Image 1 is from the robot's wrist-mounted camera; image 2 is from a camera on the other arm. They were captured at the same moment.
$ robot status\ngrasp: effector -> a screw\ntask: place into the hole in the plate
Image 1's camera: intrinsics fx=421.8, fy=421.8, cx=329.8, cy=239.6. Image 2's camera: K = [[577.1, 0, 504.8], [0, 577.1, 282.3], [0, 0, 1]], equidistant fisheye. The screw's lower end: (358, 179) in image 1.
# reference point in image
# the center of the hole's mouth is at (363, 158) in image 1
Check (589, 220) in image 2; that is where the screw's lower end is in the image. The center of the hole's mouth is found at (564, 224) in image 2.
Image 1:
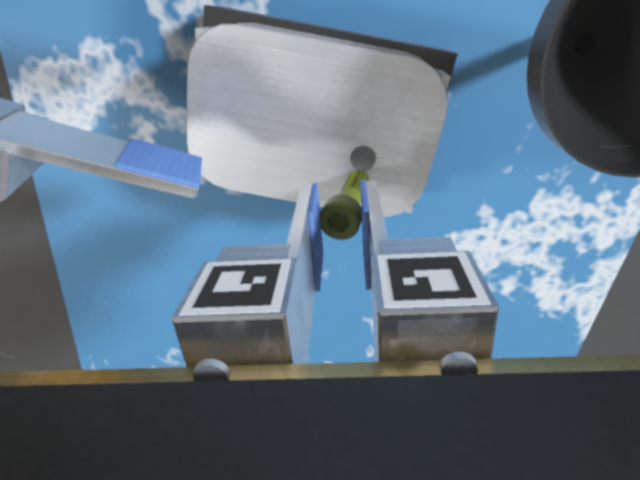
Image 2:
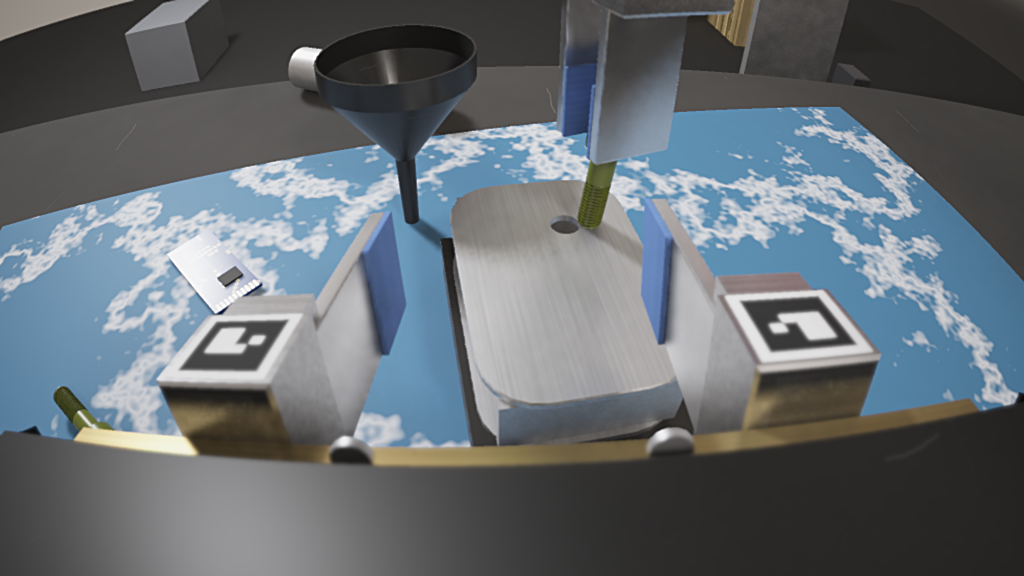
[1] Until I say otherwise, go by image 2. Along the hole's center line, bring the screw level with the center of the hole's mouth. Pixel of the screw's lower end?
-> (588, 221)
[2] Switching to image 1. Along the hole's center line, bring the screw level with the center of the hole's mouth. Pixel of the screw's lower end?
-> (358, 179)
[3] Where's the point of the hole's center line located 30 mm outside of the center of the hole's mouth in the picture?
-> (362, 189)
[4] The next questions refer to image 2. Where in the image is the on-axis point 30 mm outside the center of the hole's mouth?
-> (573, 141)
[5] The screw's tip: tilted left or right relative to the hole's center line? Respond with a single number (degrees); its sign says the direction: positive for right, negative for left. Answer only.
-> -4.2
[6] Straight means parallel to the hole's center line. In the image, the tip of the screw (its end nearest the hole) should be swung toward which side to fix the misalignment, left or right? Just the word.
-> right
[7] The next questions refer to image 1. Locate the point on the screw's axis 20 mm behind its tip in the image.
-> (348, 200)
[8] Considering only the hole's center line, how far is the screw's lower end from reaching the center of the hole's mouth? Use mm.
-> 1 mm
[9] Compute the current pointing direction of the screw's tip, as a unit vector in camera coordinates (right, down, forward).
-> [0.22, -0.46, 0.86]
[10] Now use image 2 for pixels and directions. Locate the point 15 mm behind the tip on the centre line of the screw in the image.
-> (597, 185)
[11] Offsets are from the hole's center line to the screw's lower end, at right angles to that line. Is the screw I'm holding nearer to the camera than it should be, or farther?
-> It's farther than it should be.
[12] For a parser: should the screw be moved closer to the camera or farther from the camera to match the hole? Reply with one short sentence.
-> It should be moved closer to the camera.
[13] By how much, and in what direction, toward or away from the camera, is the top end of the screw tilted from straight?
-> 7.3° toward the camera
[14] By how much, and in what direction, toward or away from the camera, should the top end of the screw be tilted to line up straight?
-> 7.3° away from the camera
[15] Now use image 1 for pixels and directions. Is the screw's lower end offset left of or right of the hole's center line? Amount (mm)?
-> 1 mm left
